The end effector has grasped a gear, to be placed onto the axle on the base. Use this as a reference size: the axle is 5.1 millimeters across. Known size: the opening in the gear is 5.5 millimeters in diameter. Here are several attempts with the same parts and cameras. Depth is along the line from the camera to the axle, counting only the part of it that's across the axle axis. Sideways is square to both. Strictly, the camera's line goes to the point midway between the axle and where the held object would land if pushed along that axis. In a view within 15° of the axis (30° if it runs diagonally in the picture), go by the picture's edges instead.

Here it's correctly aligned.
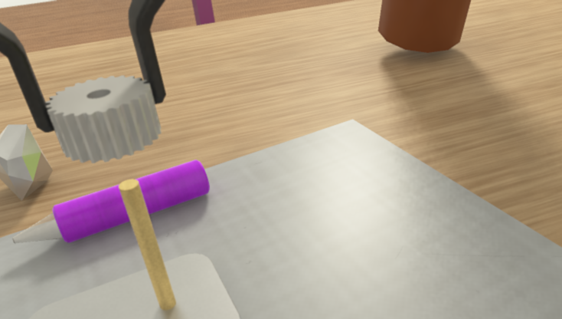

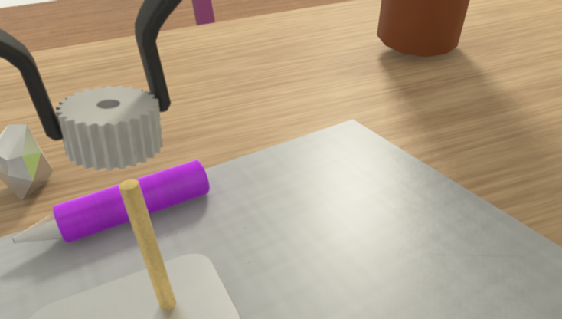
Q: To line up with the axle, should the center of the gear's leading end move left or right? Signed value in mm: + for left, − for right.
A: -0.1
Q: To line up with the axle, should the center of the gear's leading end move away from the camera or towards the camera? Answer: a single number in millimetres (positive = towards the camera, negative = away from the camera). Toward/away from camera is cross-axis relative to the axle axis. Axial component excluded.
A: 3.3
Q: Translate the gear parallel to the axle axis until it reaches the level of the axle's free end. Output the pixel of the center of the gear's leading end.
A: [126, 178]
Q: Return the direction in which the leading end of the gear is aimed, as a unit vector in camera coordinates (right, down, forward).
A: [-0.07, 0.83, 0.55]

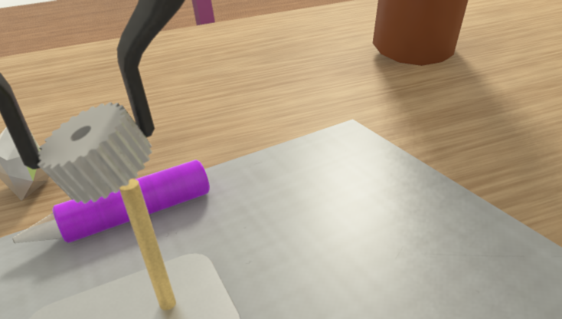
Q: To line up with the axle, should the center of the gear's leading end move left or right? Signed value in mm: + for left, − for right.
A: -2.9
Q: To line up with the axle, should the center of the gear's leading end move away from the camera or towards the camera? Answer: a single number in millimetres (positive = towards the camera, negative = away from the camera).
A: -0.6
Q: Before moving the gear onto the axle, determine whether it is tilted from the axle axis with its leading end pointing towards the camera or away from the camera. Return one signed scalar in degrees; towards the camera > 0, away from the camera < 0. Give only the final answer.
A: -1.6
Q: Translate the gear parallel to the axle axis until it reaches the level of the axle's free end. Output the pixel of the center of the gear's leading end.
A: [117, 189]
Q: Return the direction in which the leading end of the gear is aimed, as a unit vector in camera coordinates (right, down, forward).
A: [0.32, 0.68, 0.65]

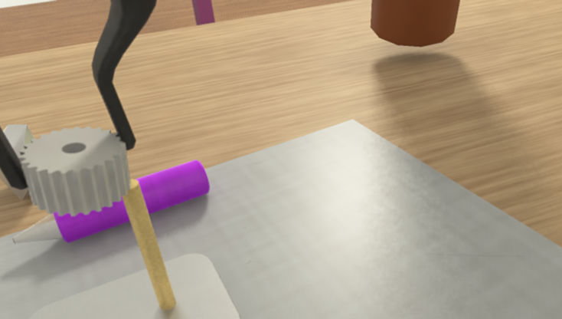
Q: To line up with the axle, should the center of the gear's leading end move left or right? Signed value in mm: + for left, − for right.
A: -10.7
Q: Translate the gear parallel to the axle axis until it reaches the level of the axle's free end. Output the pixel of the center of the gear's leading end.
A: [84, 194]
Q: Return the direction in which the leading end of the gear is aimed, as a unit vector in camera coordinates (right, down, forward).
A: [-0.08, 0.84, 0.54]

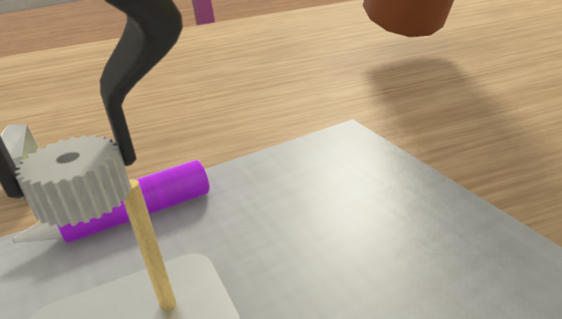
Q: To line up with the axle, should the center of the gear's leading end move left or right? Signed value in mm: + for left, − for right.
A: -11.2
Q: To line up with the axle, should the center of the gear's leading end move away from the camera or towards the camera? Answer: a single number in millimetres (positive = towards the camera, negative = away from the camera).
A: -0.2
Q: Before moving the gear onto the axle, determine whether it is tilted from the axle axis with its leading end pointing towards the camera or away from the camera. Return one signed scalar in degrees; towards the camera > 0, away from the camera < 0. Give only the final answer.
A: 0.4
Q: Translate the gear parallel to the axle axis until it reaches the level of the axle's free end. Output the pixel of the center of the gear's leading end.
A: [84, 198]
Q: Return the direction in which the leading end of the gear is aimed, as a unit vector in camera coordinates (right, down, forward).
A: [0.07, 0.83, 0.55]

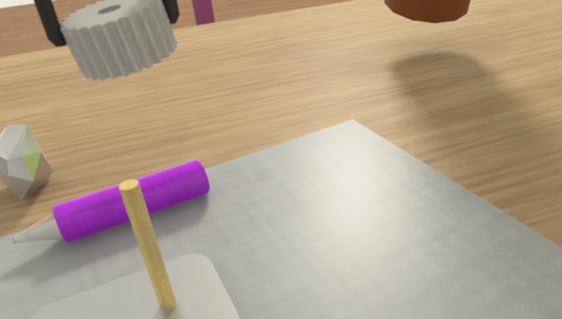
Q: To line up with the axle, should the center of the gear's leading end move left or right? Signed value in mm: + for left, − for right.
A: 9.3
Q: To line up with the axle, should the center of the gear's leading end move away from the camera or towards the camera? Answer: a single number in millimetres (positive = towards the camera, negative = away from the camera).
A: 5.3
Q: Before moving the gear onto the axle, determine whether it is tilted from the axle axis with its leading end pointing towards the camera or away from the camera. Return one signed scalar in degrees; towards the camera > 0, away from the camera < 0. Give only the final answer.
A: -0.6
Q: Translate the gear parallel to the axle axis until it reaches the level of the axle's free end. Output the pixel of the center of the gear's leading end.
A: [160, 165]
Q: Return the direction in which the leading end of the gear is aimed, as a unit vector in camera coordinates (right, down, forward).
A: [0.19, 0.78, 0.60]

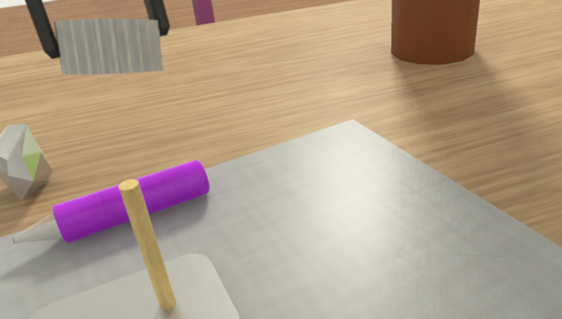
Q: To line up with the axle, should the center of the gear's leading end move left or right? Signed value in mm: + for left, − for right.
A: 4.9
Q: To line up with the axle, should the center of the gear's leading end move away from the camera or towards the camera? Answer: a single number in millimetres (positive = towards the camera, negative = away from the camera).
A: 7.9
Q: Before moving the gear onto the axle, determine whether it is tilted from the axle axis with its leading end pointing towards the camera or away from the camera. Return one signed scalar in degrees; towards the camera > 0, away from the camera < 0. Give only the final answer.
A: 15.5
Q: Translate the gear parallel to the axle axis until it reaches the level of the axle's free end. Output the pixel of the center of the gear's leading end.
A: [142, 165]
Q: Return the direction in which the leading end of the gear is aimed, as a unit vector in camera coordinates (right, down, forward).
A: [0.03, 0.96, 0.27]

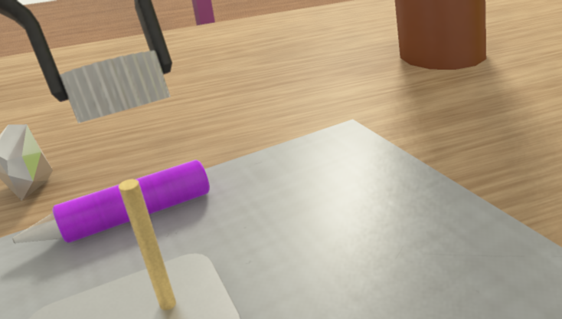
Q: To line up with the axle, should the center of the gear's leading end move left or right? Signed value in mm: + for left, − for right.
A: 4.8
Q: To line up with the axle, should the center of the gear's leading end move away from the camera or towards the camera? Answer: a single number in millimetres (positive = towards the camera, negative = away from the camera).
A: 5.8
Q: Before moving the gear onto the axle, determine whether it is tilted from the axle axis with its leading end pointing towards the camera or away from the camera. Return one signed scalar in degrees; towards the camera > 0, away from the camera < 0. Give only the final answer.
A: 21.3
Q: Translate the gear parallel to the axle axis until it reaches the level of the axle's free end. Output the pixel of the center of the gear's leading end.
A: [143, 169]
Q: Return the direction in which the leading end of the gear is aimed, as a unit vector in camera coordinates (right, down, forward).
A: [0.26, 0.93, 0.25]
